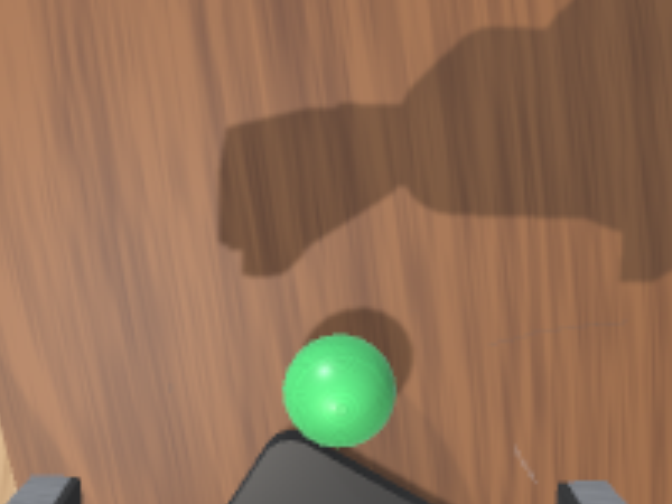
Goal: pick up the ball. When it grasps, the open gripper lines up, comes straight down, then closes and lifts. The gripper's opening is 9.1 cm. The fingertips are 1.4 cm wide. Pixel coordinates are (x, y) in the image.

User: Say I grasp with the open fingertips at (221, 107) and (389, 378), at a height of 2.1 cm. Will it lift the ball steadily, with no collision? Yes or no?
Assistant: No
